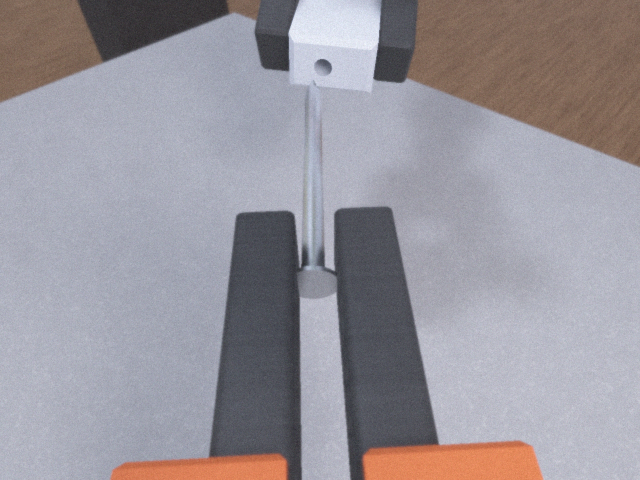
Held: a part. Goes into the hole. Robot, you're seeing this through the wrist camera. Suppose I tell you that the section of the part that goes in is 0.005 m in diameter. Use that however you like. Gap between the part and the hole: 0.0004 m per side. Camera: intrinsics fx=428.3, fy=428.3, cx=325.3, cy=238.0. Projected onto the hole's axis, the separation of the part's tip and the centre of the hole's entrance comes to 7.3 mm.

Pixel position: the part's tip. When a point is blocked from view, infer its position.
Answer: [312, 80]
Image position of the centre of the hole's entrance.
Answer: [322, 67]
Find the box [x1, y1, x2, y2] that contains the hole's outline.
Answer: [313, 59, 332, 76]
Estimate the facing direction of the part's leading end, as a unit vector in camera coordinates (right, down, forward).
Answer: [-0.02, -0.79, 0.62]
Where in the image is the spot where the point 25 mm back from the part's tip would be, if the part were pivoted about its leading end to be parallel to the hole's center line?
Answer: [301, 131]
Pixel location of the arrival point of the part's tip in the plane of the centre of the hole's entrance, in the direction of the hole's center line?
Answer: [315, 68]
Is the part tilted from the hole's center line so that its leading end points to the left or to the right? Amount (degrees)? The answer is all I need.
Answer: left, 7°
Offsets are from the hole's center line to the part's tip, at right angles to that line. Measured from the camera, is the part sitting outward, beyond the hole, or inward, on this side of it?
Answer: Outward
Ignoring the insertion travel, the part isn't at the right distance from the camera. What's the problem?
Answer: It's too far from the camera.
